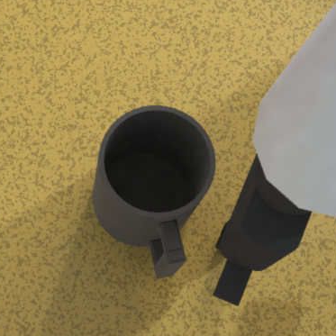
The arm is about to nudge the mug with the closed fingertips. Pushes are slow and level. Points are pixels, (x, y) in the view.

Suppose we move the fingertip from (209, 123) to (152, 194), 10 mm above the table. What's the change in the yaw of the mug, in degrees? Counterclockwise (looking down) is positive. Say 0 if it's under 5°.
0

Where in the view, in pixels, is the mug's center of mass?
(149, 191)
